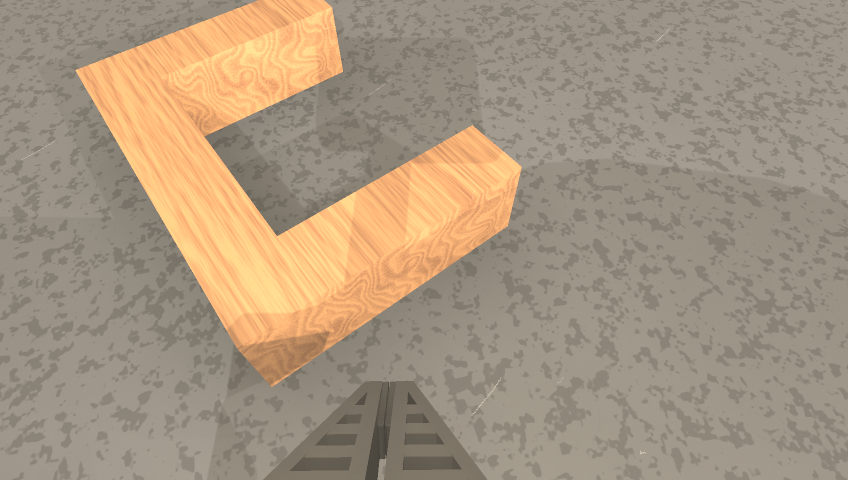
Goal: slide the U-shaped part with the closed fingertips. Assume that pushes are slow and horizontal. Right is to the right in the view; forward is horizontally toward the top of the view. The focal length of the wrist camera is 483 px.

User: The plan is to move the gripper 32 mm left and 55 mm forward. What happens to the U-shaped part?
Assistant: It slides along with almost no turn.

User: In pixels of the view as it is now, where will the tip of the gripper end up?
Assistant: (302, 232)
